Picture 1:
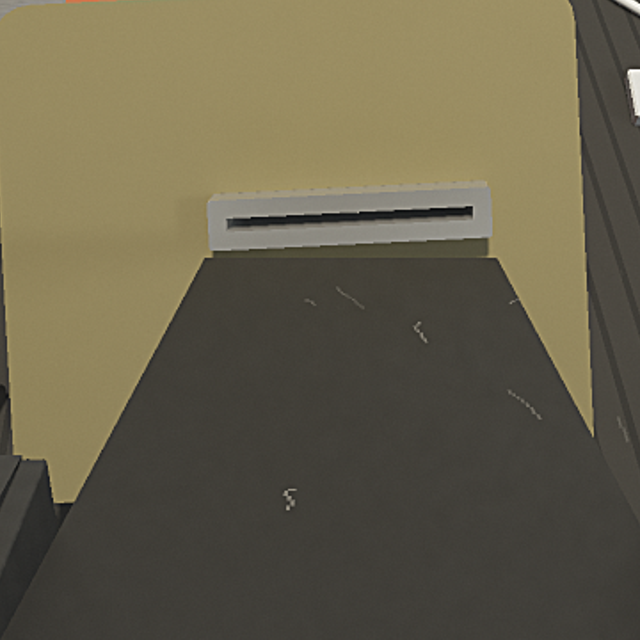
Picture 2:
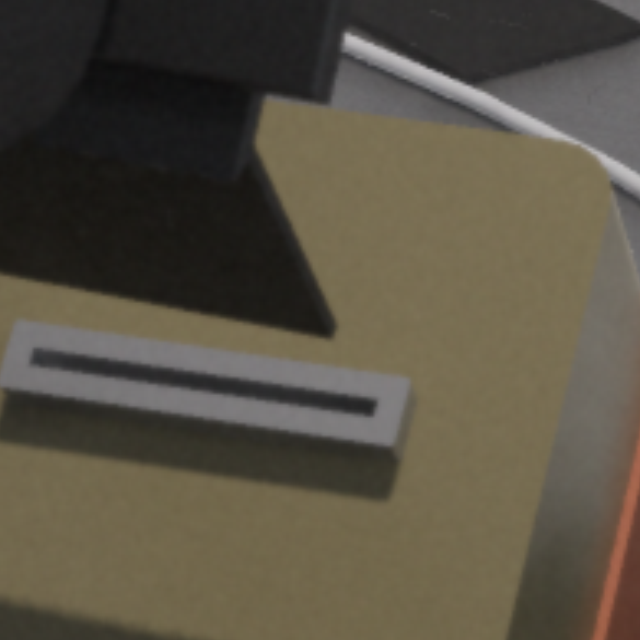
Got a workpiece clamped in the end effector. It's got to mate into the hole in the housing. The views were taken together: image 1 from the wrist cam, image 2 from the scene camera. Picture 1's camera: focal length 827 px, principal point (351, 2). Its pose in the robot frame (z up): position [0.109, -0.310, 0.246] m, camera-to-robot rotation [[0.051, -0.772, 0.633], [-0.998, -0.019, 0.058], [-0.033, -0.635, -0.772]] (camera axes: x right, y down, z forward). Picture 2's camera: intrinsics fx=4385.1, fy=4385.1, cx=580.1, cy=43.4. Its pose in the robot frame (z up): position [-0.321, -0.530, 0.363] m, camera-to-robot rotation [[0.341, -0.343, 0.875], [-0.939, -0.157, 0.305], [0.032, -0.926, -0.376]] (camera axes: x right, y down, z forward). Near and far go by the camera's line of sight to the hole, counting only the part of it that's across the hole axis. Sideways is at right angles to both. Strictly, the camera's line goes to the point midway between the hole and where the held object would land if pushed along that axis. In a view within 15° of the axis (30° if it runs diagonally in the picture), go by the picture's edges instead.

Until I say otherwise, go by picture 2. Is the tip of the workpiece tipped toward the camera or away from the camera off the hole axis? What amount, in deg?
away, 0.2°
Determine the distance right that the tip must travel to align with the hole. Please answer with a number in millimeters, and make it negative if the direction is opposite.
-0.1
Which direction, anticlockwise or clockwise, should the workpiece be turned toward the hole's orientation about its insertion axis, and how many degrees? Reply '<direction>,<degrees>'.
anticlockwise,2.9
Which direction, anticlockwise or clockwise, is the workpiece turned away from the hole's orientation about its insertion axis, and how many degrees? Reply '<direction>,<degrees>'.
clockwise,2.9
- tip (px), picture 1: (350, 263)
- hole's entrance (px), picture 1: (349, 219)
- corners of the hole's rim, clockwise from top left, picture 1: (226, 218), (472, 206), (473, 219), (226, 231)
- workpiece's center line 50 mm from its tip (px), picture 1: (350, 413)
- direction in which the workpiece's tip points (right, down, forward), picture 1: [0.00, -0.02, 1.00]
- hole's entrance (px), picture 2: (201, 382)
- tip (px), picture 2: (158, 298)
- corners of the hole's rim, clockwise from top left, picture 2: (33, 347), (378, 399), (373, 417), (28, 365)
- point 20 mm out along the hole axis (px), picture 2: (170, 322)
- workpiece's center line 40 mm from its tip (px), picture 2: (87, 166)
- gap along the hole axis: 27.9 mm
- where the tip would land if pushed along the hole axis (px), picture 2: (203, 382)
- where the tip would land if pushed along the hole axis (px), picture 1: (350, 219)
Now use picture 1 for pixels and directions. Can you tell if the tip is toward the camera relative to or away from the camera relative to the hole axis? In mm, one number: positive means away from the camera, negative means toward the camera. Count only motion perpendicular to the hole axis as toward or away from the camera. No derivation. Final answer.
0.0
